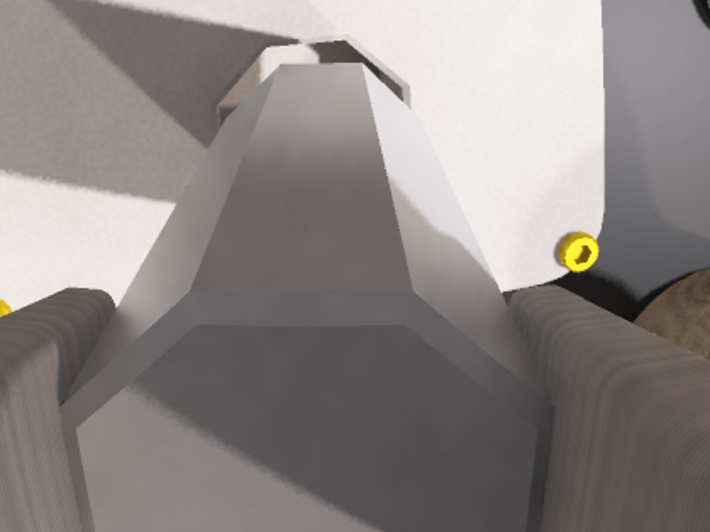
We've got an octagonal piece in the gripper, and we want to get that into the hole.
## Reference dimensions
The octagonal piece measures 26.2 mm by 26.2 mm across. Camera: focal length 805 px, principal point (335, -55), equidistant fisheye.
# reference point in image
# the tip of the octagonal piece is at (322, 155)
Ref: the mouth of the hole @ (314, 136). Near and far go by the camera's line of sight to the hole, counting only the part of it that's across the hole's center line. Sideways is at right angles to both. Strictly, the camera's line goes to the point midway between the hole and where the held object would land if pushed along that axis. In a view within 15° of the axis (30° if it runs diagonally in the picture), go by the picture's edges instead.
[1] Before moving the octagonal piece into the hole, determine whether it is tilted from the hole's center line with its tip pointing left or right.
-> Right
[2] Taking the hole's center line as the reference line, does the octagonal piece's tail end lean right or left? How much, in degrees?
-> Left, 7°
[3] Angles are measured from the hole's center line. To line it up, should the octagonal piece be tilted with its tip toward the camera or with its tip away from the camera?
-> Tilt it 4° with its tip toward the camera.
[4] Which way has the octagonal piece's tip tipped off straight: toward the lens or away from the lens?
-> Away from the lens, by 4°.
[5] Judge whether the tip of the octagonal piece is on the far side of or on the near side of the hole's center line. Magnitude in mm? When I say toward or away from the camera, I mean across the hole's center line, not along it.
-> Near side, 0.1 mm
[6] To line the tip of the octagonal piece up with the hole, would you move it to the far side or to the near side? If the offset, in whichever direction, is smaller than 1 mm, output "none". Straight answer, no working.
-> none
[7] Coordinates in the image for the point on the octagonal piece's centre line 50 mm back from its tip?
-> (315, 323)
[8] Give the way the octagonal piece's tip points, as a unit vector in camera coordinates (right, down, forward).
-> [0.00, -0.01, 1.00]
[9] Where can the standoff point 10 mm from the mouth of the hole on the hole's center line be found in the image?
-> (323, 155)
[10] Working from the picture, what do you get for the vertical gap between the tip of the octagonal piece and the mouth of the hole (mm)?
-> 10.0 mm
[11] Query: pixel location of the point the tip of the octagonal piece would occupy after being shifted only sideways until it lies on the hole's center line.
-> (323, 155)
